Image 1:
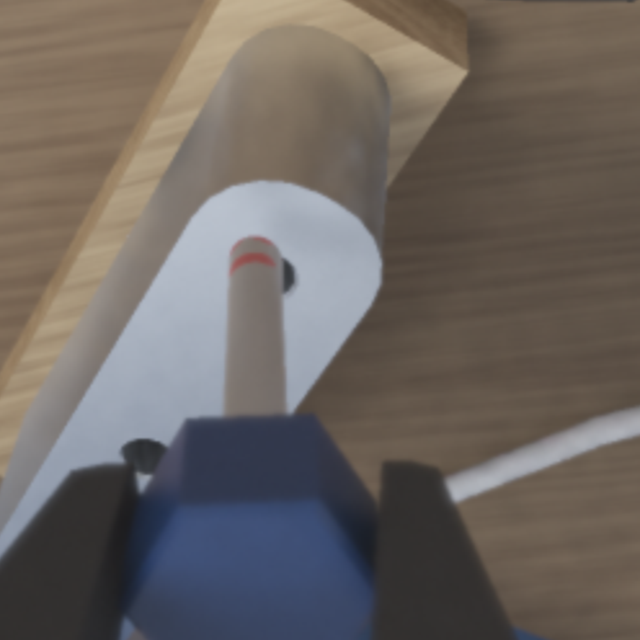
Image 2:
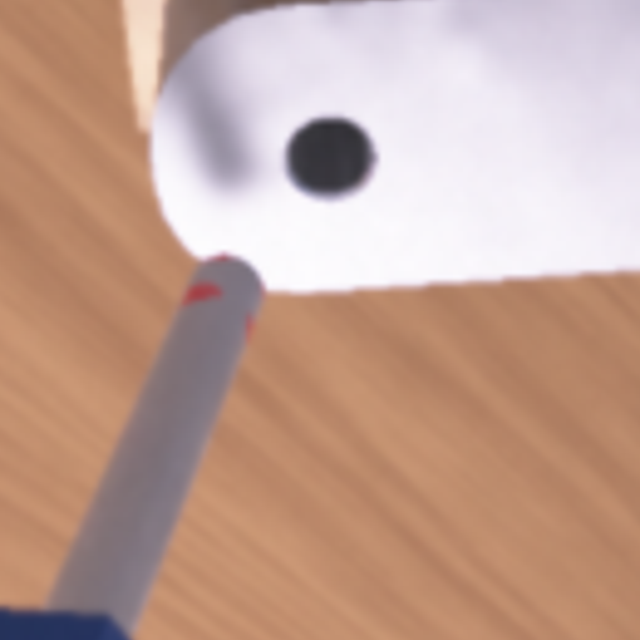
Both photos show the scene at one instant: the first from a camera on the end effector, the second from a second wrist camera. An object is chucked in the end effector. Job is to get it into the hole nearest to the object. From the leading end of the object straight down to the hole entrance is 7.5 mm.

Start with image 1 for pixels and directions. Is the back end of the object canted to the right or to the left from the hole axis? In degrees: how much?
Right, 4 degrees

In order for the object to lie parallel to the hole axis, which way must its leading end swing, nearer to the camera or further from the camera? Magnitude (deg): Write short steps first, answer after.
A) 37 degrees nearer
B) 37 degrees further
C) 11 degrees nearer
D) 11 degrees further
Leading end at [255, 260]
30 mm back along its center line: [255, 449]
If it were straight, that would be at [211, 512]
The difference has a component of 62.8 px nearer to the camera
At about 10.95 px/mm, that's 62.8 / 10.95 = 5.7 mm
Its back end leans asin(5.7 / 30) = 11° that way, so its leading end points further from the camera
Answer: C

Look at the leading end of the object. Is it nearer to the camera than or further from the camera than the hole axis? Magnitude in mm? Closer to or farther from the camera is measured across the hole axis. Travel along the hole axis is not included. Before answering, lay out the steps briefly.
Image 1: leading end at [255, 260], hole at [267, 278]
Image 2: leading end at [228, 286], hole at [330, 159]
Let g be the gap along the axis, d the offset away from image 1's camera, and s the offset to the right in image 1
s ≈ -1.3 mm
In image 1 it looks -1.3 mm out along the axis: 0.58 g + 0.81 d + 0.01 s = -1.3
In image 2 it looks -6.2 mm across the axis (right is positive): 0.94 d - 0.34 s = -6.2
Solving: g = 7.6 mm, d = -7.1 mm
Answer: Nearer, 7.1 mm

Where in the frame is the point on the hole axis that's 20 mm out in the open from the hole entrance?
[243, 422]

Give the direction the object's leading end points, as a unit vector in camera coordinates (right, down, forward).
[-0.13, -0.50, 0.86]

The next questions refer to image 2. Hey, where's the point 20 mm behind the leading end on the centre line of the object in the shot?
[141, 494]

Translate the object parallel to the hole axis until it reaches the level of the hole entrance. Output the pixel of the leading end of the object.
[229, 220]

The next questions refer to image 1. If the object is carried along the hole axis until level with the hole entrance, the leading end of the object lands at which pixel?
[264, 211]

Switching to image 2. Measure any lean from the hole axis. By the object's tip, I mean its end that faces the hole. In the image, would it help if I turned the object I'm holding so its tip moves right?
No

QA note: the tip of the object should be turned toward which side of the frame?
Left

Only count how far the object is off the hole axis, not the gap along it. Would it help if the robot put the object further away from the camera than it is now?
No

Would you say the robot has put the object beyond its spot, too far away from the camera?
Yes

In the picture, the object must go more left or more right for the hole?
More right

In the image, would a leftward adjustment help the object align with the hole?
No
